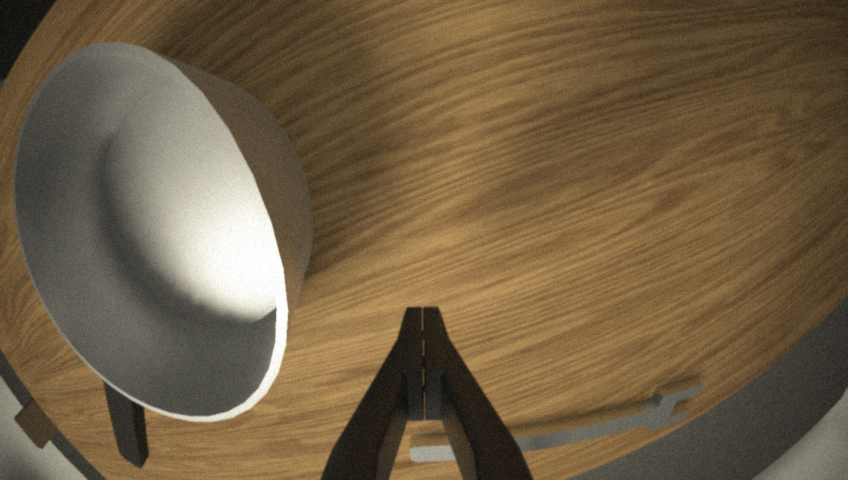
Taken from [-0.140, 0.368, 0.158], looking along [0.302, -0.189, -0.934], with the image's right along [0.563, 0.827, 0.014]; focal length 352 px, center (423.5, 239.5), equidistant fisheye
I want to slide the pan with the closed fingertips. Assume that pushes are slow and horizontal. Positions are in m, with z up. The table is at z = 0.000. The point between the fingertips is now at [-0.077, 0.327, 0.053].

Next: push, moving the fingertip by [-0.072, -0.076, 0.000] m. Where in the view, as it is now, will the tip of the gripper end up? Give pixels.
[172, 284]

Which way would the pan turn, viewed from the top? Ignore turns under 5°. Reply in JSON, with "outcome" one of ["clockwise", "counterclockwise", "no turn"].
{"outcome": "no turn"}

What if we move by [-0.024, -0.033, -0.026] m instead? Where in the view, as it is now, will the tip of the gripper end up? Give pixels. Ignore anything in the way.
[328, 292]

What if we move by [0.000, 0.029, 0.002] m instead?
[493, 294]

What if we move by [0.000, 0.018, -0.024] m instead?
[458, 277]

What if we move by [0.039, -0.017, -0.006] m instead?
[440, 397]

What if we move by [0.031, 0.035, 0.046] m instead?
[584, 428]
